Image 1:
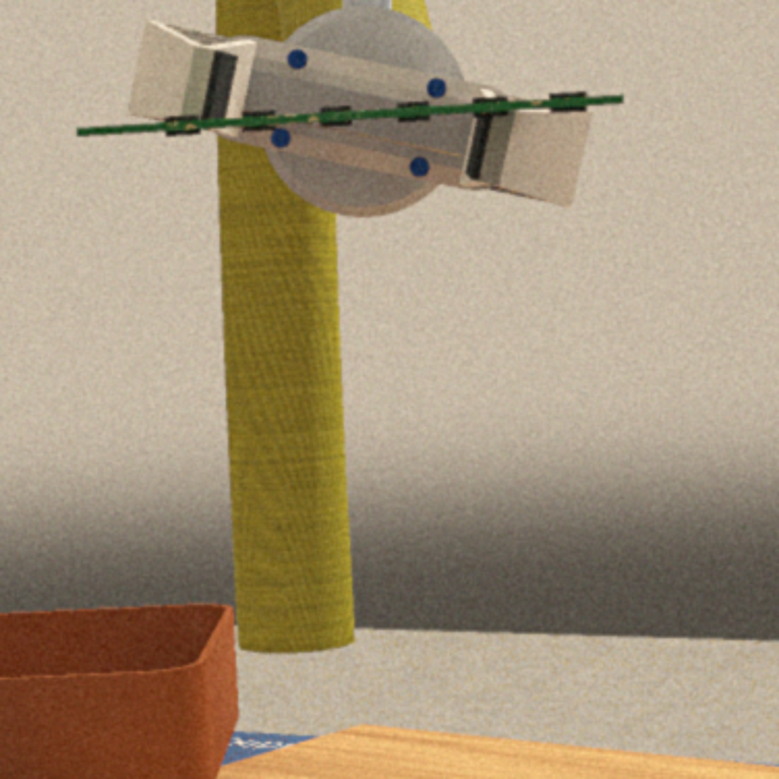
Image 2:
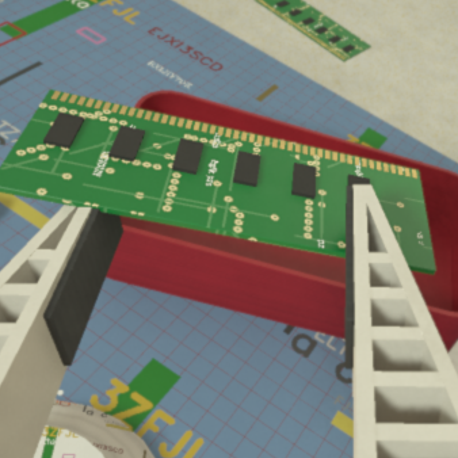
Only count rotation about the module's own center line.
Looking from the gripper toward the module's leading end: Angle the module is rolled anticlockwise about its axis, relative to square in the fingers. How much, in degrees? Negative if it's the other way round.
-15
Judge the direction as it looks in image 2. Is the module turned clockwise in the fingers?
Yes
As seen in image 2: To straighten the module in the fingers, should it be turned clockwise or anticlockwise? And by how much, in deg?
15° anticlockwise
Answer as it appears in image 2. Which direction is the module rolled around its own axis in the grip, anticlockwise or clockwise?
Clockwise
